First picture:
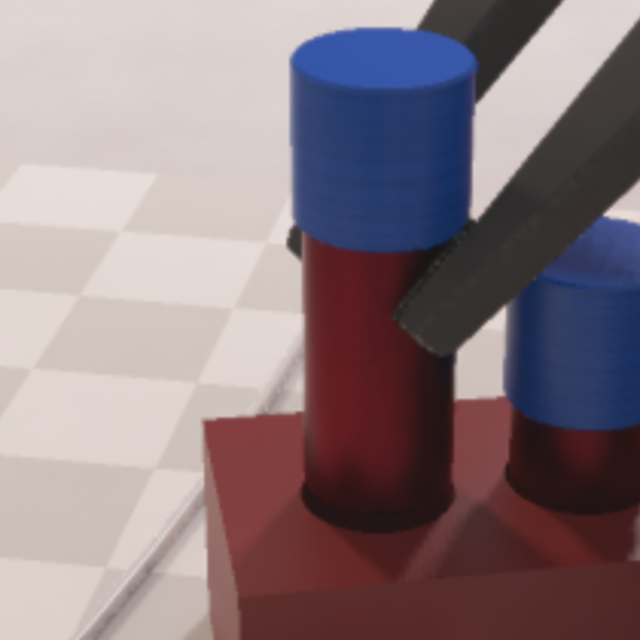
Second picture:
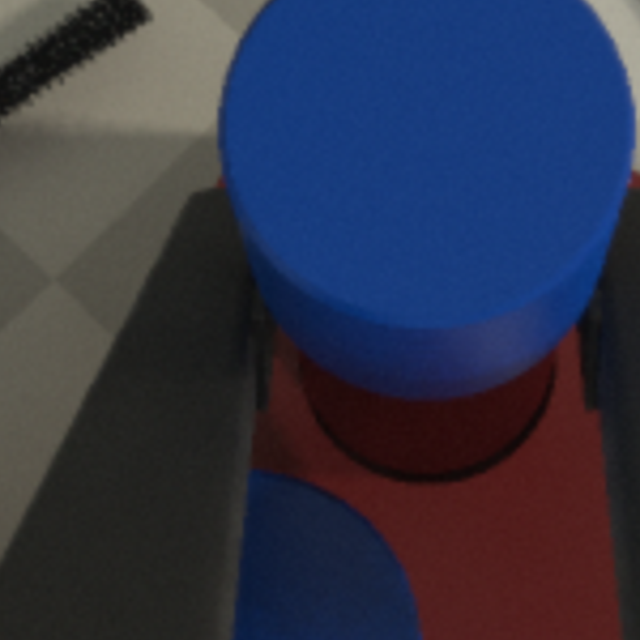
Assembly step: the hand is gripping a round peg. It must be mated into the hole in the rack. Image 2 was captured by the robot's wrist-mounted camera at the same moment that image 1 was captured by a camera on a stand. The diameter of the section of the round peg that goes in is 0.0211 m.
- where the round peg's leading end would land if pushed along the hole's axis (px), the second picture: (426, 355)
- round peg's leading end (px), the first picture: (378, 485)

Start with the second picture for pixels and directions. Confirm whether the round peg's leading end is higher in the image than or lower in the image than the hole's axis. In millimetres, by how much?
0.0 mm
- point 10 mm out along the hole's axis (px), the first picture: (378, 430)
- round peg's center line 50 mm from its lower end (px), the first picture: (381, 157)
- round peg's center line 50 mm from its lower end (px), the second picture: (426, 188)
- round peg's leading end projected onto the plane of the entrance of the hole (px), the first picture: (378, 492)
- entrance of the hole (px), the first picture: (377, 491)
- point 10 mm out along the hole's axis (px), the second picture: (428, 331)
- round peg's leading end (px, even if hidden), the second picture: (426, 353)
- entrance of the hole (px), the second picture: (428, 356)
